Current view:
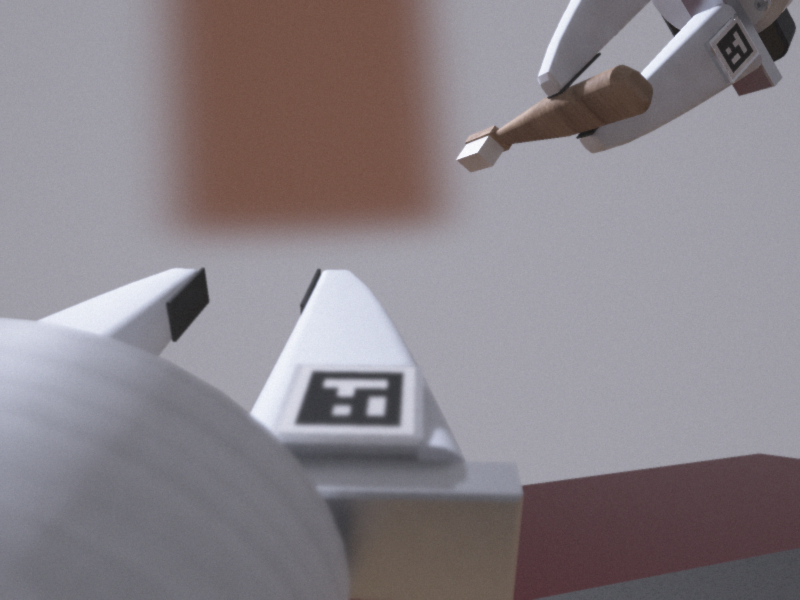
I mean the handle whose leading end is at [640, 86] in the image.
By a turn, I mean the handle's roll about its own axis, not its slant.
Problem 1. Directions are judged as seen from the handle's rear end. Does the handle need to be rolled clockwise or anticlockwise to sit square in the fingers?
Anticlockwise
